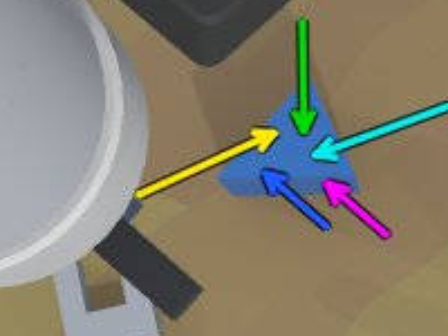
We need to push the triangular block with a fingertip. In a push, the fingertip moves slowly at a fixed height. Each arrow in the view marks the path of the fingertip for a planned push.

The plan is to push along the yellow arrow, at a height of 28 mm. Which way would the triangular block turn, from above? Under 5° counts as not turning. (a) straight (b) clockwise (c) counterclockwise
a
